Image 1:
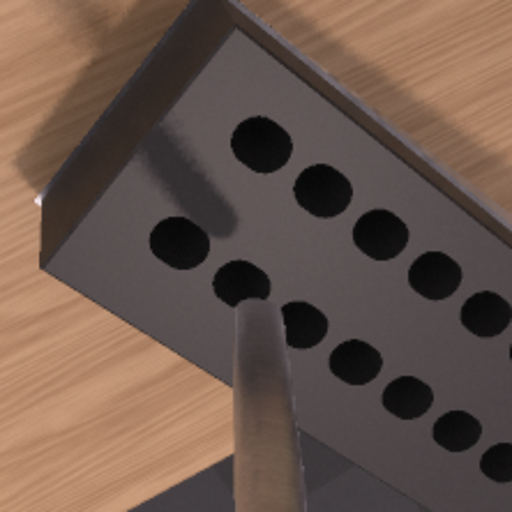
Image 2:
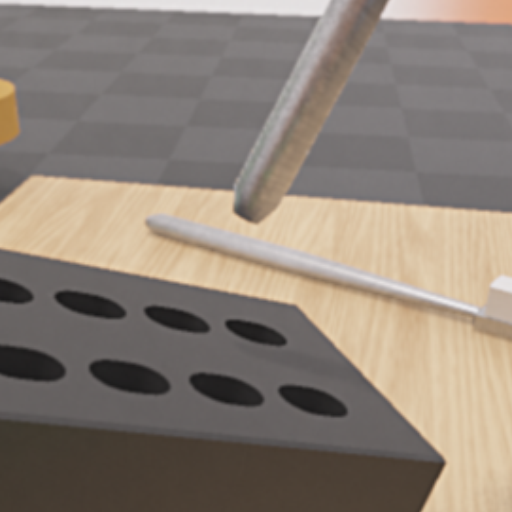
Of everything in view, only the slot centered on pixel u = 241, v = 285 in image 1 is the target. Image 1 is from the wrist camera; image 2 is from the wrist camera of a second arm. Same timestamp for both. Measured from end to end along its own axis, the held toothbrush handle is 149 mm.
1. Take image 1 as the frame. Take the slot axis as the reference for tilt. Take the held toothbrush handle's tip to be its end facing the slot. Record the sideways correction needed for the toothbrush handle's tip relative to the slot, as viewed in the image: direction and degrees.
Left, 6°

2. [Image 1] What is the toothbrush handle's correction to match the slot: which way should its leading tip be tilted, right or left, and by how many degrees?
Left, 6 degrees

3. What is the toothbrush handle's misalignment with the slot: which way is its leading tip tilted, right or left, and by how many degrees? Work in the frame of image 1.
Right, 6 degrees

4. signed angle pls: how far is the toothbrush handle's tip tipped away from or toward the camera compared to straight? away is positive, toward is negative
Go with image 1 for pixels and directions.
+9°

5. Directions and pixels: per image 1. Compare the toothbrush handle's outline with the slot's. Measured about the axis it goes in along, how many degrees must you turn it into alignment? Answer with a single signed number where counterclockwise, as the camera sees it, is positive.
-28 degrees

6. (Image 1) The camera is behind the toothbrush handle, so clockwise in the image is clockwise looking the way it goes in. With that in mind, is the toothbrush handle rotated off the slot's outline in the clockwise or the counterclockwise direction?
It's rotated off in the counterclockwise direction.

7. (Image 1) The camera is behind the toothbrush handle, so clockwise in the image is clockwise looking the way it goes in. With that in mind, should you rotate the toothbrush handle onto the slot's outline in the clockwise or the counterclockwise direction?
Rotate it in the clockwise direction.

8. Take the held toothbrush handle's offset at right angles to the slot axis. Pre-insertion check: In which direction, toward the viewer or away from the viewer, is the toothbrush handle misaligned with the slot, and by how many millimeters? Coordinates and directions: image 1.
Toward the viewer, 5.8 mm

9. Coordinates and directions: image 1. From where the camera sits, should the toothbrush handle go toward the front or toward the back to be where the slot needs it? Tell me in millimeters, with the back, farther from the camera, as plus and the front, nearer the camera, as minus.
+5.8 mm
